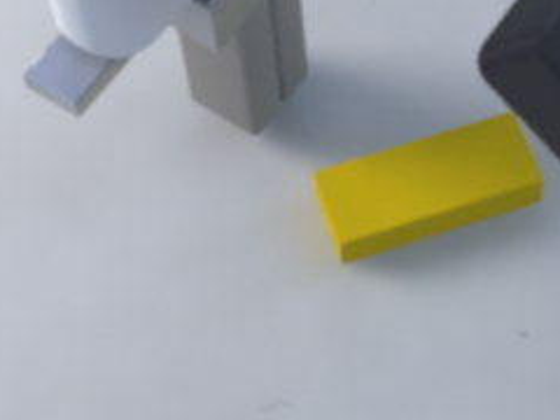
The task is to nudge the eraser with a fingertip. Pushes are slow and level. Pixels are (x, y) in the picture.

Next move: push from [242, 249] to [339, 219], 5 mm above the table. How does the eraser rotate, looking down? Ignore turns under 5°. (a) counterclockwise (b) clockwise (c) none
c
